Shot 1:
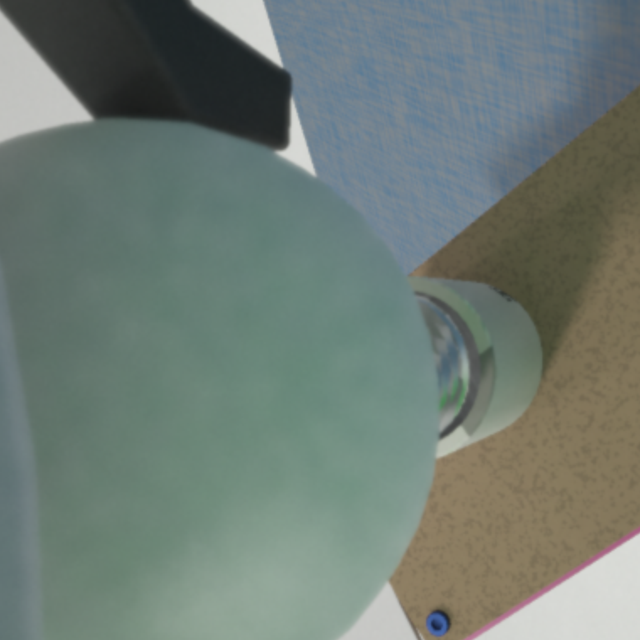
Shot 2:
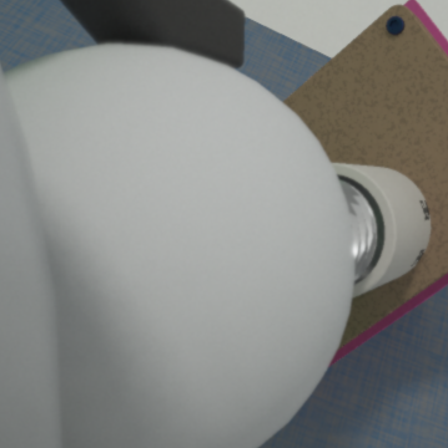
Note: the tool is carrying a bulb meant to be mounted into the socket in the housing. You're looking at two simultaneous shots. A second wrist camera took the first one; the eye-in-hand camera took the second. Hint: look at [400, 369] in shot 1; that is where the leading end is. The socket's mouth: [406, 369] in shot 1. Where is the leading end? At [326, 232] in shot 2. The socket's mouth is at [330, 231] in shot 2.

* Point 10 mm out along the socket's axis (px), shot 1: [380, 373]
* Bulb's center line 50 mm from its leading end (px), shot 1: [211, 402]
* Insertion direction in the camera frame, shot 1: [0.35, 0.01, 0.94]
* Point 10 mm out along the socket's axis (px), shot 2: [310, 235]
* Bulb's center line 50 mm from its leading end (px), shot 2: [185, 254]
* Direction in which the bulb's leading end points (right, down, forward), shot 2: [0.35, 0.02, 0.94]
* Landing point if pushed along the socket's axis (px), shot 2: [330, 232]
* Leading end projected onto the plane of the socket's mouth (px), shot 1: [406, 368]

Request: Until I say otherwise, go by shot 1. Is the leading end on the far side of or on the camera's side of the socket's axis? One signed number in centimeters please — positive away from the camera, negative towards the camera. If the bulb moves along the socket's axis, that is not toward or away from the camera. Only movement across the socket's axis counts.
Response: 0.00

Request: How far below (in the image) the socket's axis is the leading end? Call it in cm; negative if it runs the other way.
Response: -0.01

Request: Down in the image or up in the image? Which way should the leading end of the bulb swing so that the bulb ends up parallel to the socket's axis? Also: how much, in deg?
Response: 0°

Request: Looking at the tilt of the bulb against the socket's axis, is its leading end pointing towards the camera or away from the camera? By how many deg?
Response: 0°

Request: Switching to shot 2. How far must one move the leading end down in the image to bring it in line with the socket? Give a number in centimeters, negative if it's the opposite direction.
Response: -0.01
